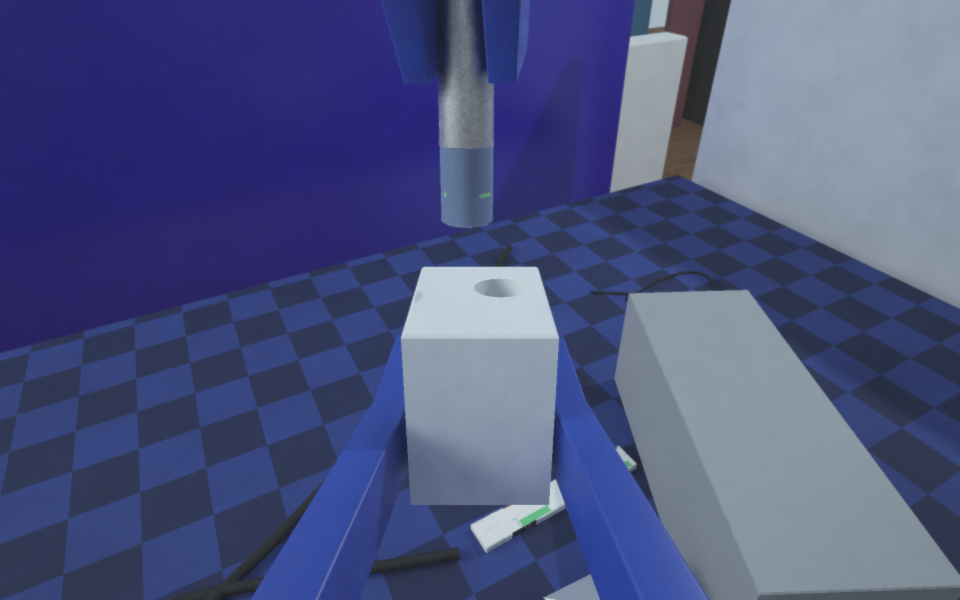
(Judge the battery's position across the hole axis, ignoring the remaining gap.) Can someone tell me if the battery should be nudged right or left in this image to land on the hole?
It should be nudged right.
